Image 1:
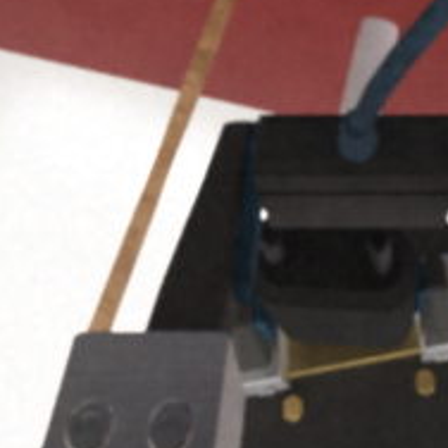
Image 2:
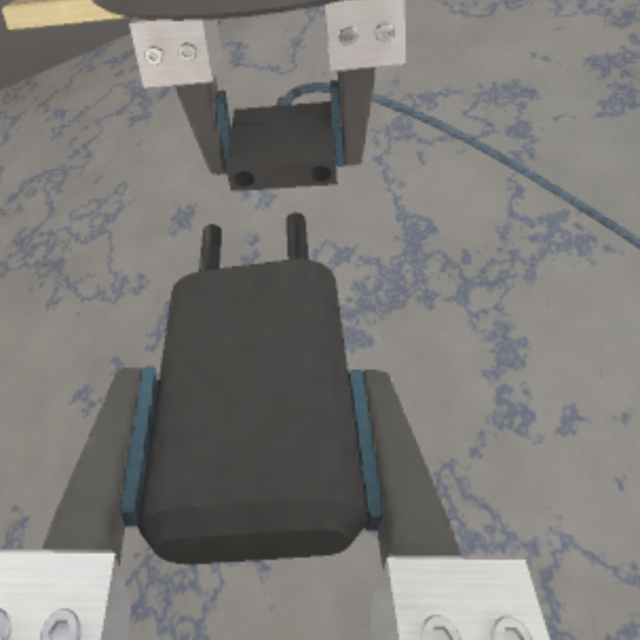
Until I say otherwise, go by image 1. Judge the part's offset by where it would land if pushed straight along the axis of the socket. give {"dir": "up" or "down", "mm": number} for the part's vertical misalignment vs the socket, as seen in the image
{"dir": "down", "mm": 1.3}
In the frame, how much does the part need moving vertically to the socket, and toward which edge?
1.3 mm, toward the top edge
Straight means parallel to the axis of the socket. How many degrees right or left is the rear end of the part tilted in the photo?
3° right.
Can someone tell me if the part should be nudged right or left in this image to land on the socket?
It should be nudged right.
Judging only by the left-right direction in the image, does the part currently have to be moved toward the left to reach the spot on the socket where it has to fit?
No
